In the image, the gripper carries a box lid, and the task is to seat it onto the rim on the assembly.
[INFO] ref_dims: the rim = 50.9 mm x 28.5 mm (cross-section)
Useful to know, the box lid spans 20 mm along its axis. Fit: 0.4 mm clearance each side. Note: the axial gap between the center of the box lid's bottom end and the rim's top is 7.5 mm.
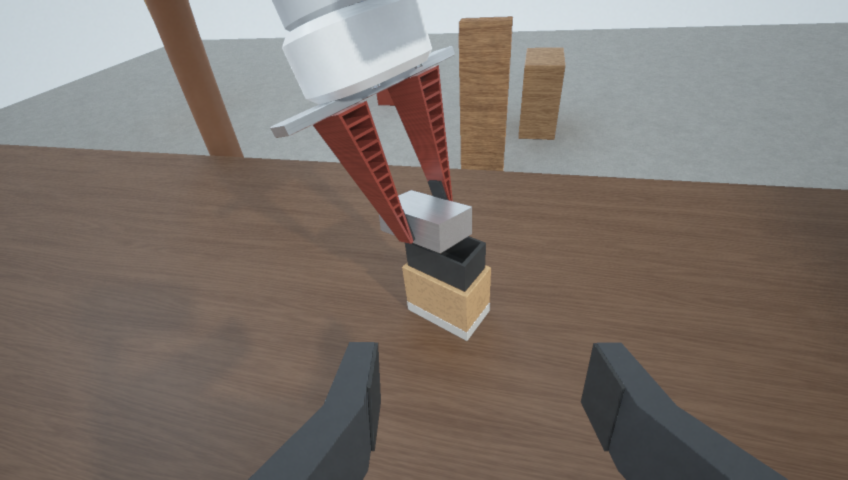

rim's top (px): (444, 241)
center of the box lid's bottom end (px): (425, 232)
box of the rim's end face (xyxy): [404, 220, 486, 266]
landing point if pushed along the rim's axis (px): (426, 240)
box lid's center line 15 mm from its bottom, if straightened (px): (423, 215)

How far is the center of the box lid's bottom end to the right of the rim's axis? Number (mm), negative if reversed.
-13

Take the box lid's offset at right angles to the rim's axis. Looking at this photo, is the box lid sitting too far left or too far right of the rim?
It's sitting too far left.

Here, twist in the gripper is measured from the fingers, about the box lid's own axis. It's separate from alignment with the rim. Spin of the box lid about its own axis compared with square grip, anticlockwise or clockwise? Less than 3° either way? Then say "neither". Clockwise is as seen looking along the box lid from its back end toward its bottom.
neither

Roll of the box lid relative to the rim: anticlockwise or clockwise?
clockwise

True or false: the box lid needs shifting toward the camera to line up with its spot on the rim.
True

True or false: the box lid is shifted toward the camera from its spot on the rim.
False

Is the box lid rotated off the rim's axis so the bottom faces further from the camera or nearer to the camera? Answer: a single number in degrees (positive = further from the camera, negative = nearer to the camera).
-13
